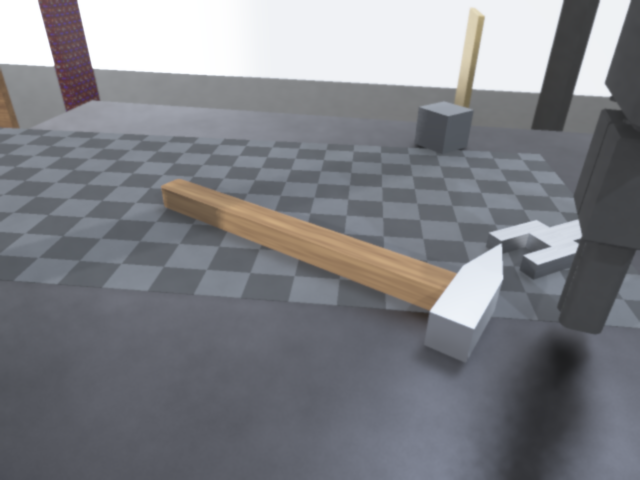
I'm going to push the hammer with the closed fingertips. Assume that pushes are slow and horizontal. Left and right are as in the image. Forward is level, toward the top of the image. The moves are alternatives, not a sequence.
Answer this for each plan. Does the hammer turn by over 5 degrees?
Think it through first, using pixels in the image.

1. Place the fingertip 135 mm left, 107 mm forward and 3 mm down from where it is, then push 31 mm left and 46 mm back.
Center of mass: [437, 289]
Path: [309, 216] to [257, 251]
Looking along the push, its line passes 105 mm right of the center of mass.
Pushing on the right turns it counterclockwise.
Answer: Yes.

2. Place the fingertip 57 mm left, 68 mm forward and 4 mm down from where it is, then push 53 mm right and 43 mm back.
Center of mass: [437, 289]
Path: [433, 249] to [548, 293]
Looking along the push, its line passes 40 mm left of the center of mass.
Pushing on the left turns it clockwise.
Answer: Yes.

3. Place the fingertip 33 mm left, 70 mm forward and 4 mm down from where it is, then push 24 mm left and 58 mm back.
Center of mass: [437, 289]
Path: [472, 249] to [457, 307]
Looking along the push, its line passes 12 mm left of the center of mass.
Pushing on the left turns it clockwise.
Answer: Yes.

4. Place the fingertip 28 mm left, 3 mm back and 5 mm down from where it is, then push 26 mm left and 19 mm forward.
Center of mass: [437, 289]
Path: [522, 328] to [461, 304]
The line of the push goes through the center of mass.
That leaves almost no lever to turn it.
Answer: No.

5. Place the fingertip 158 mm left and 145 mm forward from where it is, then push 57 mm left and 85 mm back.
Center of mass: [437, 289]
Path: [280, 188] to [175, 247]
Looking along the push, its line passes 145 mm right of the center of mass.
Pushing on the right turns it counterclockwise.
Answer: Yes.
